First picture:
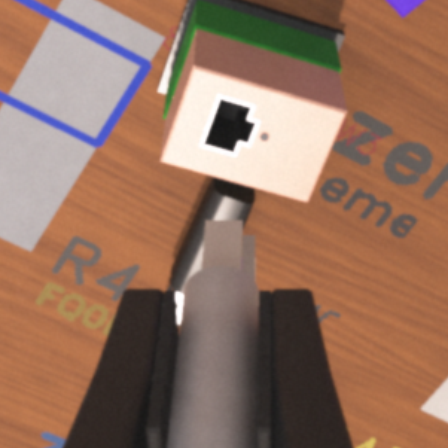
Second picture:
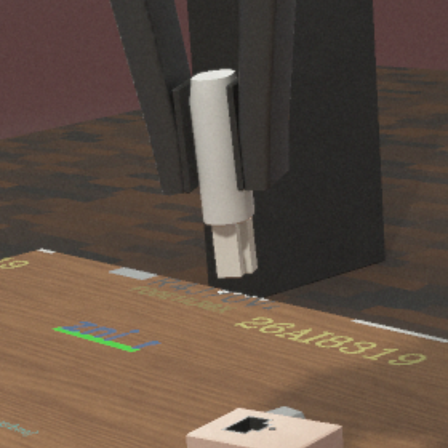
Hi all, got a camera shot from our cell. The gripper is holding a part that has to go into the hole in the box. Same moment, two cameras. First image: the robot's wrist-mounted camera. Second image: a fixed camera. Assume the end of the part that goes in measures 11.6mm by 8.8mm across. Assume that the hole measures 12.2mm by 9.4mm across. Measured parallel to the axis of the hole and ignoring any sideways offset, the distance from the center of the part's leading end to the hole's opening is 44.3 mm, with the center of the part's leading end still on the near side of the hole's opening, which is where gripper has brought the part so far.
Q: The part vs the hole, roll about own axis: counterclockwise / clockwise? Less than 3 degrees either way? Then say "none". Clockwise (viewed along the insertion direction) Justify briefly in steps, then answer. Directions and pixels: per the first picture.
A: Across its tip, its midline runs from (200, 245) to (249, 245)
Matched to the hole, that would run from (201, 239) to (247, 251)
So it's rolled about 19° counterclockwise
So: counterclockwise
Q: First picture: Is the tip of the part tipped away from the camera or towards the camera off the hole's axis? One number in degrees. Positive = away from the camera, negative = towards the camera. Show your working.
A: Tip at (224, 245)
30 mm back along its center line: (218, 365)
If it were straight, that would be at (223, 359)
The difference has a component of 6.5 px away from the camera
At about 4.95 px/mm, that's 6.5 / 4.95 = 1.3 mm
Its tail end leans asin(1.3 / 30) = 2° that way, so its tip points towards the camera
So: -2
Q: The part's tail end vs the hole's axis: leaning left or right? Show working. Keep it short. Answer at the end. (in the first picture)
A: Tip at (224, 245)
30 mm back along its center line: (218, 365)
If it were straight, that would be at (223, 359)
The difference has a component of 5.3 px left
At about 6.44 px/mm, that's 5.3 / 6.44 = 0.8 mm
Its tail end leans asin(0.8 / 30) = 2° that way, so its tip points right
So: left
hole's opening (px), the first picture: (227, 125)
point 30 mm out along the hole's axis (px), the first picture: (226, 201)
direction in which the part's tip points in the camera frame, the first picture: [0.00, -0.50, 0.87]
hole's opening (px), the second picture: (247, 424)
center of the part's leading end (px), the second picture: (235, 271)
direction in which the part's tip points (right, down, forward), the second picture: [0.14, 0.95, 0.29]
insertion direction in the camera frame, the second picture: [0.10, 0.96, 0.27]
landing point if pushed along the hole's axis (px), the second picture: (246, 424)
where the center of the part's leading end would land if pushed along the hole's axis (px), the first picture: (226, 125)
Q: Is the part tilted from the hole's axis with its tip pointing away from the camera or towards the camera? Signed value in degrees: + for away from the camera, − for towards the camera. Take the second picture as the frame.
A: 2
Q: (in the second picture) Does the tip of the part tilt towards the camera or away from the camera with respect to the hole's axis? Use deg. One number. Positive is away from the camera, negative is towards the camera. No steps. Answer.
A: 2
